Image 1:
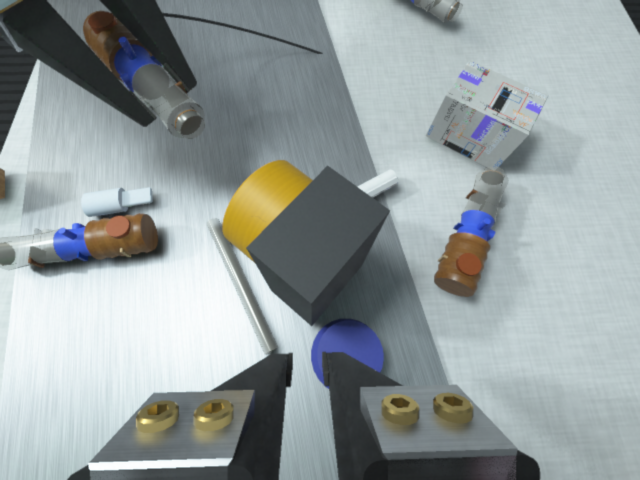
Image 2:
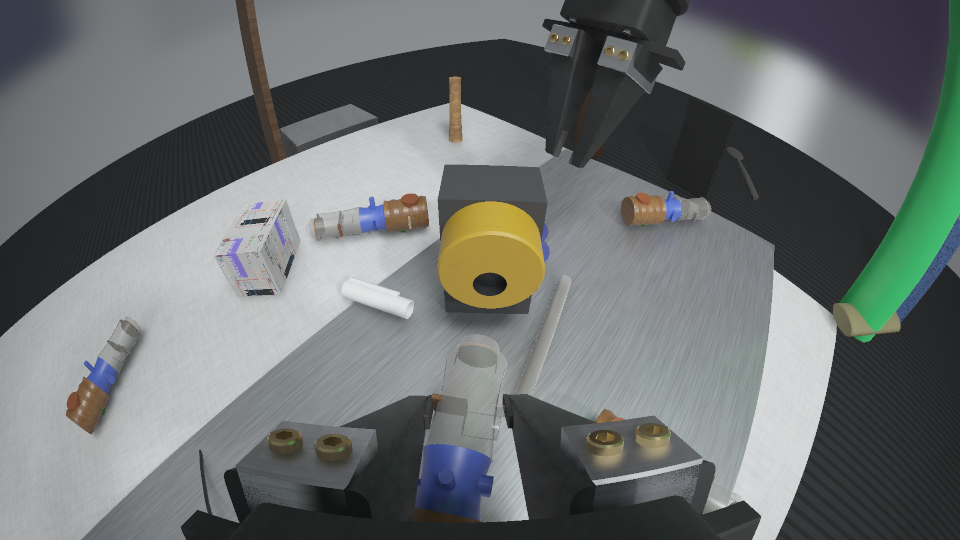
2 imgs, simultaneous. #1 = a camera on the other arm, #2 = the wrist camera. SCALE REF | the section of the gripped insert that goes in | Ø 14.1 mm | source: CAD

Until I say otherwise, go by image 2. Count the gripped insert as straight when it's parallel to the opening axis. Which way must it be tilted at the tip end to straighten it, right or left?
left
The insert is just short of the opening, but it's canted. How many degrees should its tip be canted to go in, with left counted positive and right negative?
+8°
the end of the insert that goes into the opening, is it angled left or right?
right
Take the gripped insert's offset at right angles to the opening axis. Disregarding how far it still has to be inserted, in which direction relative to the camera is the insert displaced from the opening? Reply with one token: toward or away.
toward
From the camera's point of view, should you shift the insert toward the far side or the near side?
The far side
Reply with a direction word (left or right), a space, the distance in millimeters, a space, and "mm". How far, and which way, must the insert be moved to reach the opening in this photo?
right 4 mm
